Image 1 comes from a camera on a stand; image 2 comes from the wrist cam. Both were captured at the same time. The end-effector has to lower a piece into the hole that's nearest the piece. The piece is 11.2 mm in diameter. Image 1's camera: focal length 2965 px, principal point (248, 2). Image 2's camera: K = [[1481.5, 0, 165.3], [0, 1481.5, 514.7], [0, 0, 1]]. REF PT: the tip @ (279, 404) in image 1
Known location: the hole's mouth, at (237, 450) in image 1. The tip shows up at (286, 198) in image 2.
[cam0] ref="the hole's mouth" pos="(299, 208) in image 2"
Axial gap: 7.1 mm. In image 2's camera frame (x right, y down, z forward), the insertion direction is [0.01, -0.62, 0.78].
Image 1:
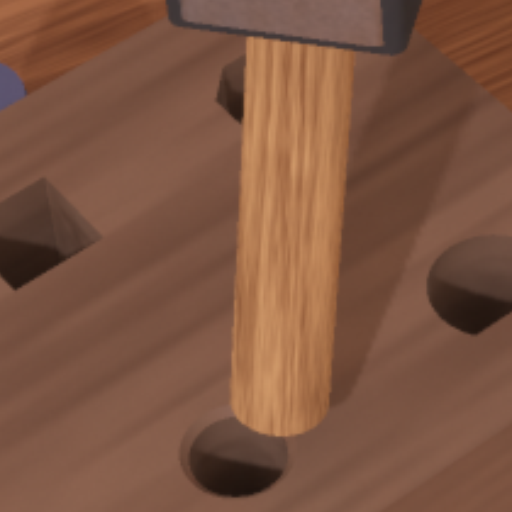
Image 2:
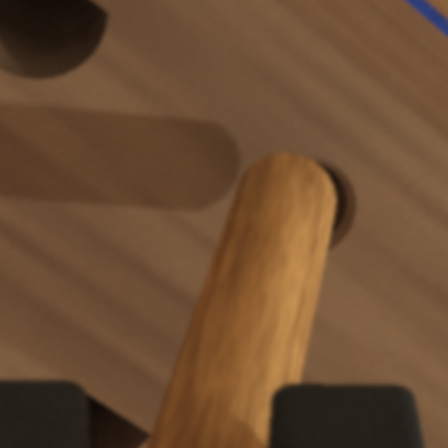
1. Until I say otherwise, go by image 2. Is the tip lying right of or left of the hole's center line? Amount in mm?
1.3 mm left
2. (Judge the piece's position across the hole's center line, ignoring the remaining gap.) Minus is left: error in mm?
-1.3 mm
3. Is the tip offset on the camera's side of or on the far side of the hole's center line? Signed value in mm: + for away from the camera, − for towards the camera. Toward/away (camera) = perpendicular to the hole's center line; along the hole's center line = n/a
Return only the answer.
-5.1
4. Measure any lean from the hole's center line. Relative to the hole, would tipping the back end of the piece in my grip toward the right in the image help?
Yes
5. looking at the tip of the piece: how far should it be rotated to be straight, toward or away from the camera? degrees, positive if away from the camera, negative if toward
-6°
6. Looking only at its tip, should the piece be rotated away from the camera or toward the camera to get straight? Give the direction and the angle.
Toward the camera, 6°
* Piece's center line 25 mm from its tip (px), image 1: (289, 237)
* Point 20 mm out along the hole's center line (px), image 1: (224, 340)
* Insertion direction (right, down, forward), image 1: [0.07, 0.71, 0.70]
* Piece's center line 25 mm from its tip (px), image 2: (259, 296)
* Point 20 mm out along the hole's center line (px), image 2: (309, 295)
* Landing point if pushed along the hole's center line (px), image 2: (283, 170)
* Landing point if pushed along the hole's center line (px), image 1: (283, 443)
